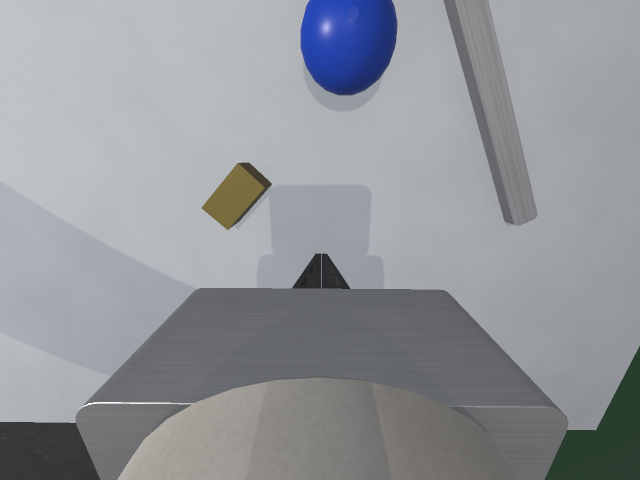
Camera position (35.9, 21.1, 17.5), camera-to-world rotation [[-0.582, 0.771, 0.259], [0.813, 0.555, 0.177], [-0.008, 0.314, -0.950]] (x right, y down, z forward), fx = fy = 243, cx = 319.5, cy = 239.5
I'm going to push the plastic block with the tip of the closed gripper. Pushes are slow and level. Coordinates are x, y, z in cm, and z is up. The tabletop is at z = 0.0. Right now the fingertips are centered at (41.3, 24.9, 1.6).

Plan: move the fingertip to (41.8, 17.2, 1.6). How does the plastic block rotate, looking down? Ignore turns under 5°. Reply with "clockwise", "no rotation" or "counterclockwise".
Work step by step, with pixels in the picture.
The push goes from (321, 258) to (220, 201).
In the picture, it goes mostly left.
The center of mass is at (238, 195).
The push's line passes below the center of mass.
Pushing left, below the center of mass, turns it clockwise.
Answer: clockwise

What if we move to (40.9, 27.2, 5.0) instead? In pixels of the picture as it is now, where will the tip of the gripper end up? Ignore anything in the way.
(355, 297)

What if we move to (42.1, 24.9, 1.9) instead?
(314, 269)

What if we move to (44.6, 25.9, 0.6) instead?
(306, 291)
